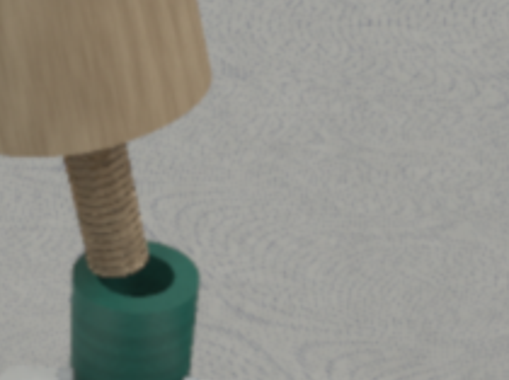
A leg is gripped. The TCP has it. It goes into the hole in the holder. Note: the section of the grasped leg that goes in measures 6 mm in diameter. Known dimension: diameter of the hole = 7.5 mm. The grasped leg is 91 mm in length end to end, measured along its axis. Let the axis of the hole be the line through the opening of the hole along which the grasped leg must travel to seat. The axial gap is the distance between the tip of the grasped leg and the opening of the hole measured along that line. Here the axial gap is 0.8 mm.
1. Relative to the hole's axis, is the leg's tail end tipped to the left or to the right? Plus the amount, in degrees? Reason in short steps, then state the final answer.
Leading end at [118, 260]
20 mm back along its center line: [76, 67]
If it were straight, that would be at [128, 66]
The difference has a component of 52.5 px to the left
At about 11.79 px/mm, that's 52.5 / 11.79 = 4.5 mm
Its tail end leans asin(4.5 / 20) = 13° that way, so its leading end points to the right
=> Left, 13 degrees
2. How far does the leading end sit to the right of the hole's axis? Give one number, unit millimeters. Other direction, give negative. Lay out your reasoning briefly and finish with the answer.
Leading end at [118, 260], hole at [136, 274]
Gap along the axis ≈ 0.8 mm
Pushed straight in, it lands at [118, 266]
Its miss has a component of 18.1 px to the left
Scale that way ≈ 10.45 px/mm
Offset = 18.1 / 10.45 = 1.7 mm
=> -1.7
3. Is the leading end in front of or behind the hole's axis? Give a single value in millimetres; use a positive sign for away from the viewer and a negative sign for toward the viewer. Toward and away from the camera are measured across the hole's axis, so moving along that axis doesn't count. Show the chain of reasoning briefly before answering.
Leading end at [118, 260], hole at [136, 274]
Gap along the axis ≈ 0.8 mm
Pushed straight in, it lands at [118, 266]
Its miss has a component of 6.4 px away from the viewer
Scale that way ≈ 5.96 px/mm
Offset = 6.4 / 5.96 = 1.1 mm
=> +1.1
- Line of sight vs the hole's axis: 55 degrees
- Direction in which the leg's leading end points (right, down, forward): [0.15, 0.83, 0.54]
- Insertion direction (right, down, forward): [-0.08, 0.83, 0.55]
